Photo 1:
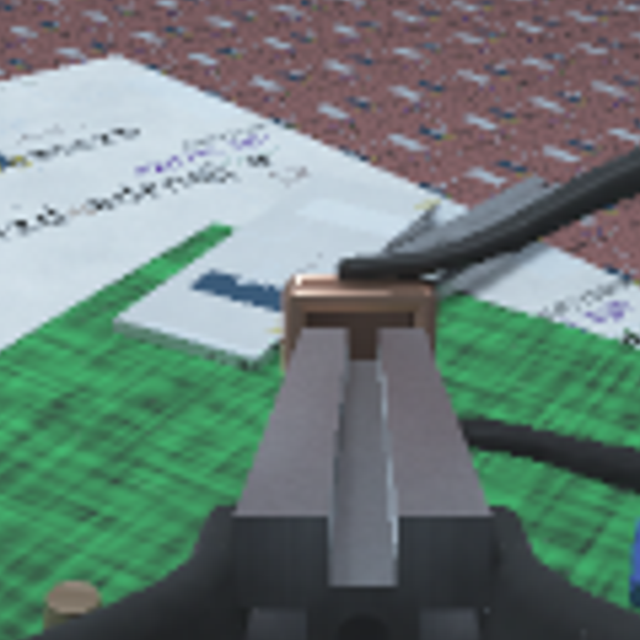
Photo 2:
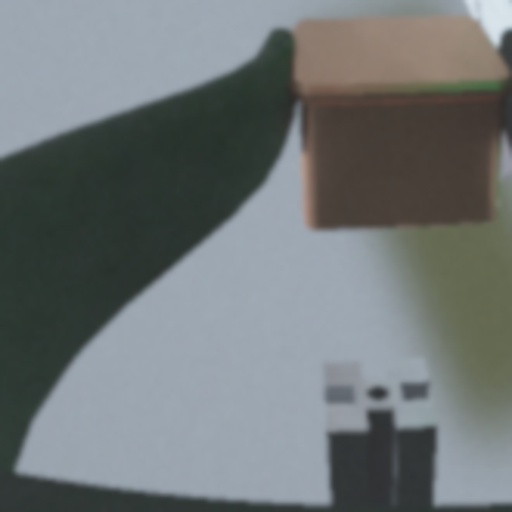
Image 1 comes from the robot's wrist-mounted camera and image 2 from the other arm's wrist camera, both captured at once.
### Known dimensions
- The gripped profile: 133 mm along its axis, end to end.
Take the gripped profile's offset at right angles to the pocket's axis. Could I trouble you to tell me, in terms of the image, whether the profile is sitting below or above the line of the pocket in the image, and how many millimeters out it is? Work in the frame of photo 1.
Above, 2.7 mm
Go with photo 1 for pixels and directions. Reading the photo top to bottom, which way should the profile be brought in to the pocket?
Toward the bottom
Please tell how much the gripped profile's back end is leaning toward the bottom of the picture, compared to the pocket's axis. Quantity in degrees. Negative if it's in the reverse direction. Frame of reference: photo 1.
0
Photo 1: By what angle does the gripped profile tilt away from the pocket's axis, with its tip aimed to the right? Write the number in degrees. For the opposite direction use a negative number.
0
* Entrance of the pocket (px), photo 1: [359, 366]
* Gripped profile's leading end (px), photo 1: [363, 387]
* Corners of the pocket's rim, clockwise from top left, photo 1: [305, 312], [414, 312], [414, 420], [305, 420]
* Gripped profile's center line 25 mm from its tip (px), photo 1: [363, 412]
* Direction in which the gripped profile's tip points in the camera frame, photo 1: [-0.01, -0.15, 0.99]
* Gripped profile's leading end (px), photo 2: [378, 393]
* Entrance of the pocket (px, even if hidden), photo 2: [393, 183]
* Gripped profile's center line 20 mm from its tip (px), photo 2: [378, 462]
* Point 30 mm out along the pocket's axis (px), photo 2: [392, 326]
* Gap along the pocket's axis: 46.1 mm
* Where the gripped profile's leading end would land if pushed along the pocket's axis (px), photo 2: [377, 185]
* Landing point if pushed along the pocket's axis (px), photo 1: [363, 352]
